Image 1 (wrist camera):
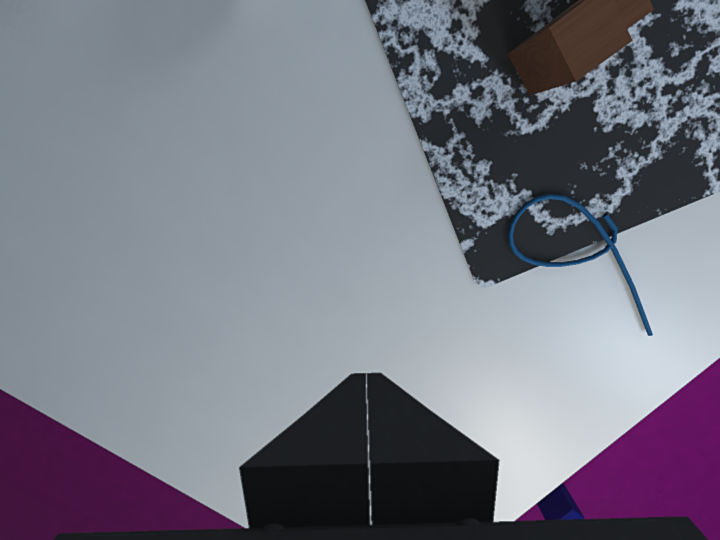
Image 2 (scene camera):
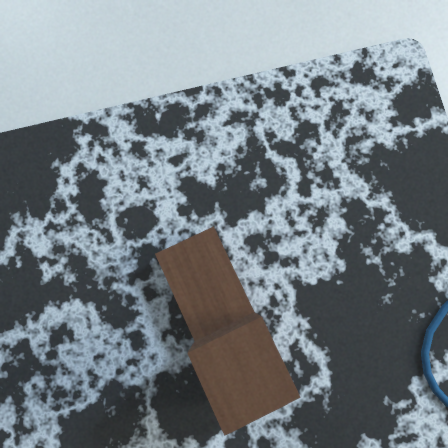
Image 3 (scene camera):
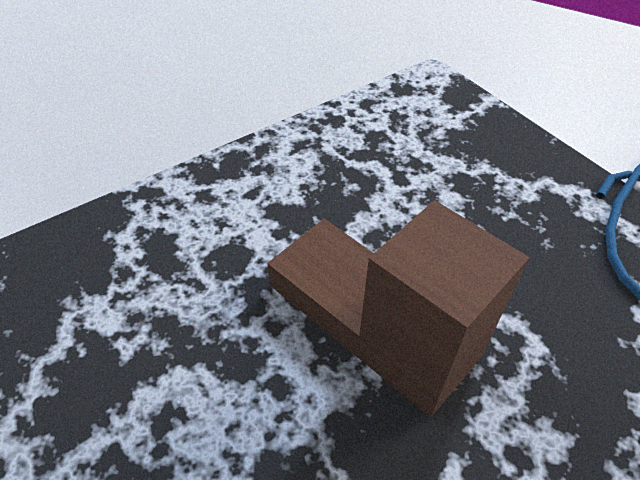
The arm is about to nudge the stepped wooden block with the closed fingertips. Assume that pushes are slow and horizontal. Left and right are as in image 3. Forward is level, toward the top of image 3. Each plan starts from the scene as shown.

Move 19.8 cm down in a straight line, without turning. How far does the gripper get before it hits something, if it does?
All the way

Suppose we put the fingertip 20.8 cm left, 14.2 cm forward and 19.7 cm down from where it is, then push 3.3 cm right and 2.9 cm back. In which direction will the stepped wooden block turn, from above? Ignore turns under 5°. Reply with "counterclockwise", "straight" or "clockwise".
counterclockwise

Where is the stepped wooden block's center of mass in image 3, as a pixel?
[405, 304]

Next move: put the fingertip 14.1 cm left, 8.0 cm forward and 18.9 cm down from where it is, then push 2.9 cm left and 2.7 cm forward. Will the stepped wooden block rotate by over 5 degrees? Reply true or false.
true

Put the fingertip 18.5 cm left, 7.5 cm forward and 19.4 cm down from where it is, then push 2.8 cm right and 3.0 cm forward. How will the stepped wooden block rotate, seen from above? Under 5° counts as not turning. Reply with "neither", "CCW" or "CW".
CCW

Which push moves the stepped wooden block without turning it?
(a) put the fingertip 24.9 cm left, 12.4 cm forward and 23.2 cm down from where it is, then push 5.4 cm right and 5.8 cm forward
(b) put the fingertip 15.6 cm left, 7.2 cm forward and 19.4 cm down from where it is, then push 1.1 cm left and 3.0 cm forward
(b)
